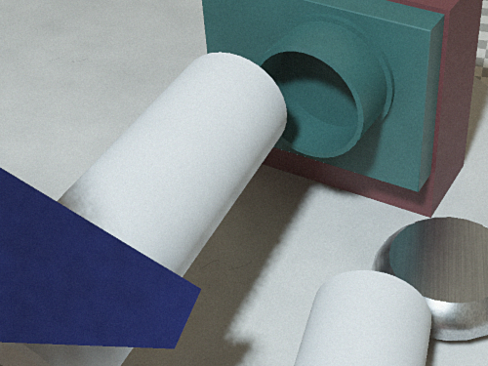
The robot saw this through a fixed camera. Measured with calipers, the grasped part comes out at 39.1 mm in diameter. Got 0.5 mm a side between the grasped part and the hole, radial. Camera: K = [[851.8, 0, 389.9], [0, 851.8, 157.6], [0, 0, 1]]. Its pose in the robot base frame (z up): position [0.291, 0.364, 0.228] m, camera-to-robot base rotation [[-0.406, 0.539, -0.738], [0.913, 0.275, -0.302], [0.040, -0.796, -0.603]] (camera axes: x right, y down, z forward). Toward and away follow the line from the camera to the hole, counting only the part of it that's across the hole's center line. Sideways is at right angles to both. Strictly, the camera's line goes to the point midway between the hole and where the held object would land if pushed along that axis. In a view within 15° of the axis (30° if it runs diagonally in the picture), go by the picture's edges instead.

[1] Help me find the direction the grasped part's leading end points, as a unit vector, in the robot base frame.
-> [-0.99, -0.14, -0.02]
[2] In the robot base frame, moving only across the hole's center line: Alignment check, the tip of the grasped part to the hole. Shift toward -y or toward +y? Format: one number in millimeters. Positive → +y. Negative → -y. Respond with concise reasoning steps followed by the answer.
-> Move toward the bottom of the picture ≈ 17.1 mm, along [0.00, 0.78, -0.63]
Move away from the viewer ≈ -14.3 mm, along [0.00, -0.63, -0.78]
y: 17.1 × 0.78 + -14.3 × -0.63 = 22.3 mm
Answer: 22.3
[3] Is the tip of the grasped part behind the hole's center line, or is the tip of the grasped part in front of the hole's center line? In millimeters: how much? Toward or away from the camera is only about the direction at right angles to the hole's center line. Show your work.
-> Leading end at x=233, y=103, hole at x=305, y=103
Gap along the axis ≈ 10.6 mm
Pushed straight in, it lands at x=249, y=88
Its miss has a component of 29.3 px away from the viewer
Scale that way ≈ 2.06 px/mm
Offset = 29.3 / 2.06 = 14.2 mm
Answer: Behind, 14.2 mm
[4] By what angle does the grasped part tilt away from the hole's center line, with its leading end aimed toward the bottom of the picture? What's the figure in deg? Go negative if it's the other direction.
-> -6
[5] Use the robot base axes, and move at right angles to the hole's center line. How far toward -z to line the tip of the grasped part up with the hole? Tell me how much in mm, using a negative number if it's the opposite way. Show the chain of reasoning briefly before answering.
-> Move toward the bottom of the picture ≈ 17.1 mm, along [0.00, 0.78, -0.63]
Move away from the viewer ≈ -14.3 mm, along [0.00, -0.63, -0.78]
z: 17.1 × -0.63 + -14.3 × -0.78 = 0.4 mm
Answer: -0.4
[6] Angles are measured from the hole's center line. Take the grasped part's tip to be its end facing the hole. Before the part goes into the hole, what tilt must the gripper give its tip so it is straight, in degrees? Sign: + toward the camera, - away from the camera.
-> +6°
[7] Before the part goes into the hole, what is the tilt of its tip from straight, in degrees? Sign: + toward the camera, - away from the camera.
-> -6°
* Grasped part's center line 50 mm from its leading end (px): x=163, y=188
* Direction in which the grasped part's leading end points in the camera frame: [0.28, -0.56, 0.78]
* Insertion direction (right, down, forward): [0.41, -0.54, 0.74]
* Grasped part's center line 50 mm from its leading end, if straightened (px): x=143, y=185
